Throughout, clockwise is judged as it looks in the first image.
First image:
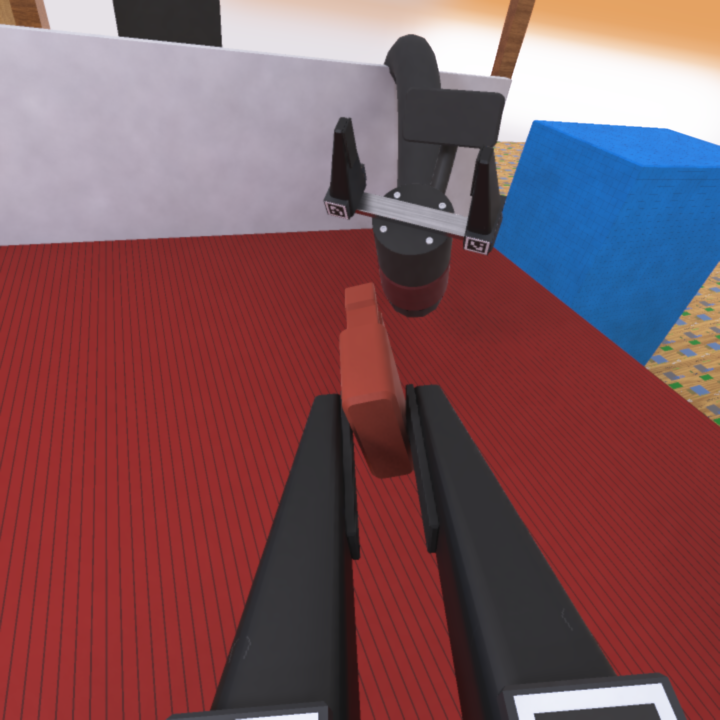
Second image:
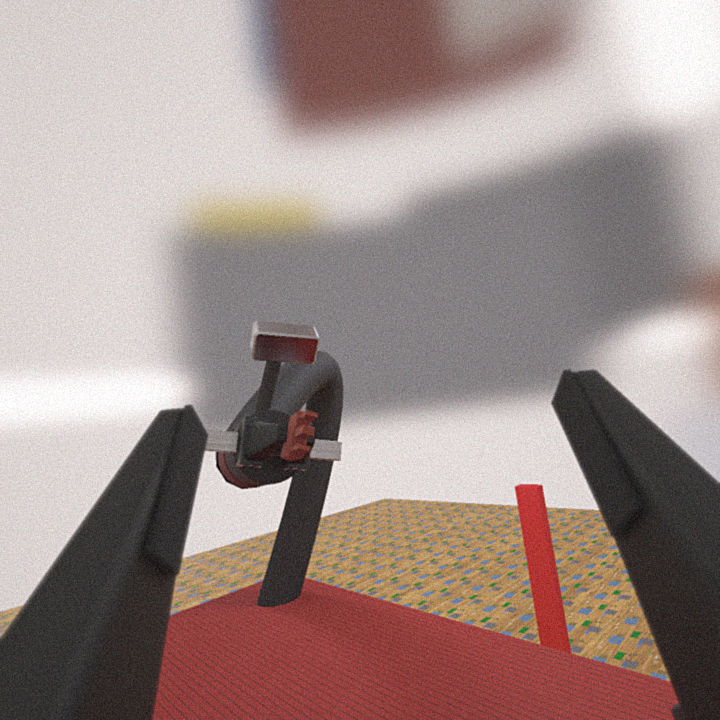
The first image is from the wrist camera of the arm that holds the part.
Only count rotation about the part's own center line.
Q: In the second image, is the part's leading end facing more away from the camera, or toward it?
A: toward
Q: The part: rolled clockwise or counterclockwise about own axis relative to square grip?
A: counterclockwise
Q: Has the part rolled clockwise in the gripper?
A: no
